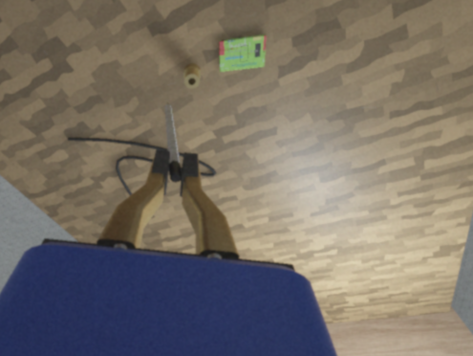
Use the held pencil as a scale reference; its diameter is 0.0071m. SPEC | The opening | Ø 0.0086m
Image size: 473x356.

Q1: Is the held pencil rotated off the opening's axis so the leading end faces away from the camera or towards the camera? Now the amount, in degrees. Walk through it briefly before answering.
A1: If it were straight, the held pencil would be seen about 27° from end-on
It's seen about 17° from end-on
Its tail end leans 27 - 17 = 10° towards the camera, so its leading end points away from the camera
Answer: 10 degrees away

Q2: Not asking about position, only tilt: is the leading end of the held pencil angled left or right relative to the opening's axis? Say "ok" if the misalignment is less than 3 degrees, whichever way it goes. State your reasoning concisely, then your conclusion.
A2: Leading end at (167, 102)
50 mm back along its center line: (169, 119)
If it were straight, that would be at (162, 127)
The difference has a component of 6.0 px right
At about 1.11 px/mm, that's 6.0 / 1.11 = 5.4 mm
Its tail end leans asin(5.4 / 50) = 6° that way, so its leading end points left
Answer: Left

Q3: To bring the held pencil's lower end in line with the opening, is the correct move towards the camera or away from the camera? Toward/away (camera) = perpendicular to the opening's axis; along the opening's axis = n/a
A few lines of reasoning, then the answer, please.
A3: Leading end at (167, 102), opening at (191, 81)
Gap along the axis ≈ 32.3 mm
Pushed straight in, it lands at (169, 90)
Its miss has a component of 11.5 px away from the camera
Scale that way ≈ 0.82 px/mm
Offset = 11.5 / 0.82 = 14.0 mm
Answer: Towards
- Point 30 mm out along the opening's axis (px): (191, 92)
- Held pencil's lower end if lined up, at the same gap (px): (191, 93)
